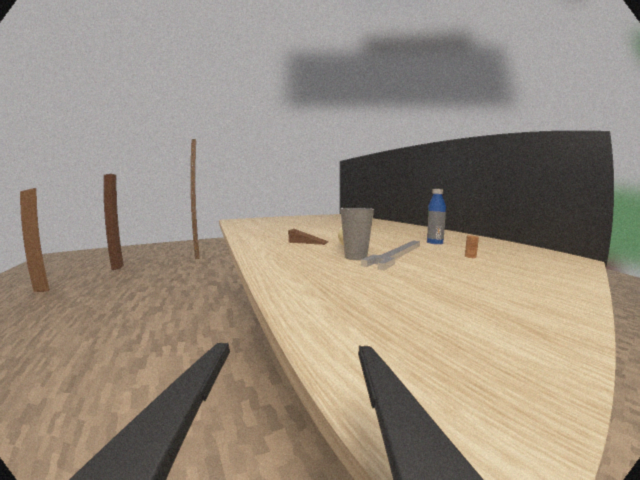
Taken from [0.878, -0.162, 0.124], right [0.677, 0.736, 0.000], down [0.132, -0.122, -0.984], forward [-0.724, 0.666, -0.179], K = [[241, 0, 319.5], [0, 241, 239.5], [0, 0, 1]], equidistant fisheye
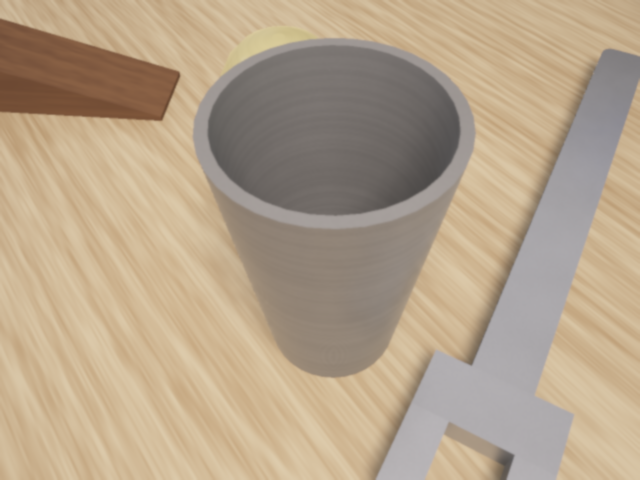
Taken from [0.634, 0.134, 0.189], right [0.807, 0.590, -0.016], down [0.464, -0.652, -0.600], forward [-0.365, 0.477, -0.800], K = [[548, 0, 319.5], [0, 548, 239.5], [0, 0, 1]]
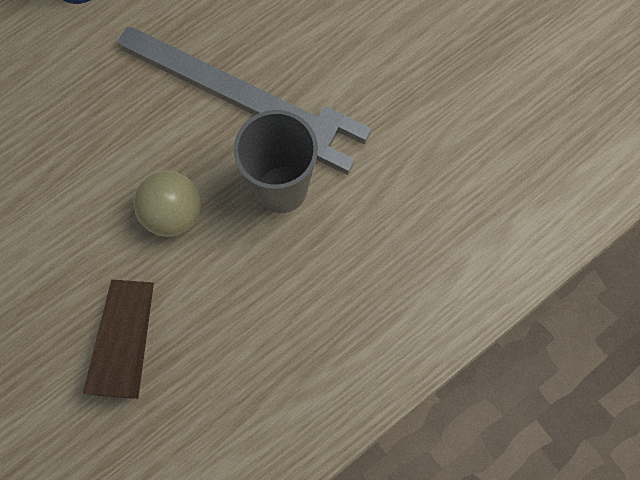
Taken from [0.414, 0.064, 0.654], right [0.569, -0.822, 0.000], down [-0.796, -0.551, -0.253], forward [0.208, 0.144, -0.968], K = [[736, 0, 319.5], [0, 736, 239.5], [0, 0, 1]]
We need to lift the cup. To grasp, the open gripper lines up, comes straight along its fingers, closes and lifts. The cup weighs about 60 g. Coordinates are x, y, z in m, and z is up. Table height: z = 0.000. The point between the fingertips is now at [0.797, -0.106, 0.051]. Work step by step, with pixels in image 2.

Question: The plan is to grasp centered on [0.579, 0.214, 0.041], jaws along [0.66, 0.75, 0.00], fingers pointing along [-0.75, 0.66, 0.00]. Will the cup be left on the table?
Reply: Open fingertips: [234, 291] and [430, 254]
Their height above the table: 0.041 m
Way in: clear.
The fingers overlap it by 0.023 m from their tips.
Width at the pads: 0.054 m
Once gripped, the pads press on it about 10° from head-on.
Weight: about 60 g
Center of mass: [332, 245]
The pads can hold that.
Answer: No
